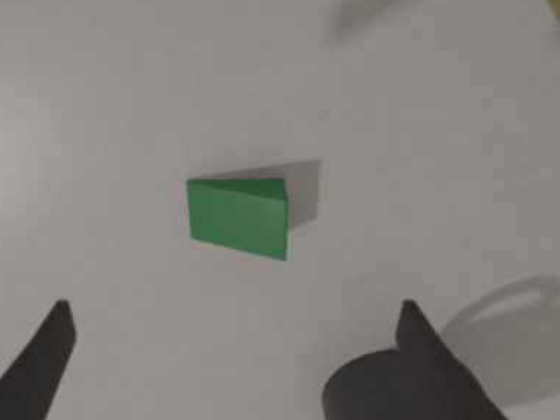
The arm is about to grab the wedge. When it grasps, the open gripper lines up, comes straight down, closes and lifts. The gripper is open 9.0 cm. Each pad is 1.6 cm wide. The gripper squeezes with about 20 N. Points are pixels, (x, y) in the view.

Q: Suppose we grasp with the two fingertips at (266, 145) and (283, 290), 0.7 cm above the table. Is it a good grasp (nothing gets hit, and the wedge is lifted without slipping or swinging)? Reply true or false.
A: true
